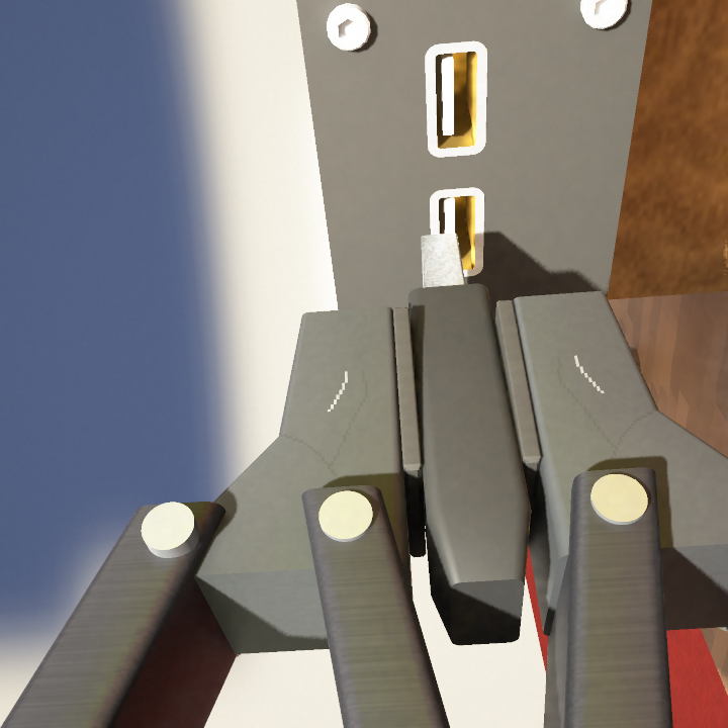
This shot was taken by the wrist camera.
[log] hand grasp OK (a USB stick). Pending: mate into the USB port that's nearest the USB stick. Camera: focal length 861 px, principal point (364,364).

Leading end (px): (439,271)
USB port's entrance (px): (457,234)
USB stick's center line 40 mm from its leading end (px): (475,533)
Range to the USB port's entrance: 11.9 cm
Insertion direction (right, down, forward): [-0.02, -0.70, 0.71]
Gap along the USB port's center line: 9.1 mm
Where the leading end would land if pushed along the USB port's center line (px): (434,229)
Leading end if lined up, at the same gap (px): (463,276)

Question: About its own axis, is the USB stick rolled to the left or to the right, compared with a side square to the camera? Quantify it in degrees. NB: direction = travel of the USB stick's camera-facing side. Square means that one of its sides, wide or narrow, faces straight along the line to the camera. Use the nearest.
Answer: Right, 5°

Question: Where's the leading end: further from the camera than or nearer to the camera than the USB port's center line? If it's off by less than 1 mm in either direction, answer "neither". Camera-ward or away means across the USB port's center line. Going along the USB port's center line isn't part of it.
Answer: Nearer

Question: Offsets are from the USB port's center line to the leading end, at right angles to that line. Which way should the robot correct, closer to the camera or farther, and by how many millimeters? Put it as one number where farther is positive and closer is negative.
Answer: +1.5 mm

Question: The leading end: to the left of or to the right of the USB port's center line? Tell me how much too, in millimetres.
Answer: Left, 2.9 mm

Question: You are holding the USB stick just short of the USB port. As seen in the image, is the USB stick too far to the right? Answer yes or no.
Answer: No

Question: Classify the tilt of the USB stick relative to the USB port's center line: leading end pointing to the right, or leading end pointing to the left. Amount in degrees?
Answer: 0°

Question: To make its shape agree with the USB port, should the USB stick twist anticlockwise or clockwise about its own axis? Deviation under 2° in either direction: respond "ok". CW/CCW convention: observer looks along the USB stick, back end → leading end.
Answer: ok
